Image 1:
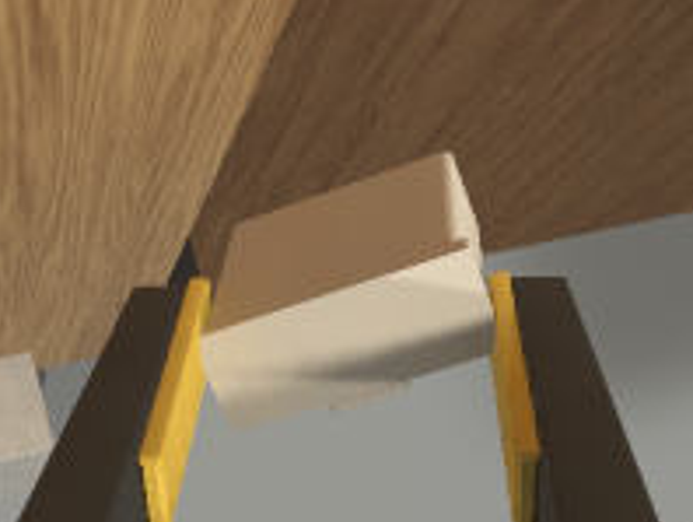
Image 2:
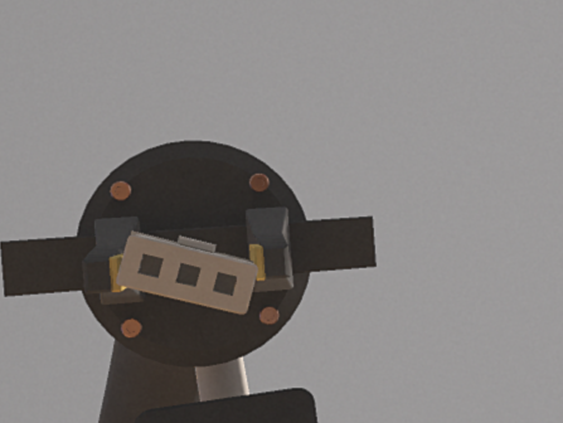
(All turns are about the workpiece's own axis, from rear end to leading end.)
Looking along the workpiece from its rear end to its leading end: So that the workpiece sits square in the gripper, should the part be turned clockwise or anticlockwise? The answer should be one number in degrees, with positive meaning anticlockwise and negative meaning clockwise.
-19
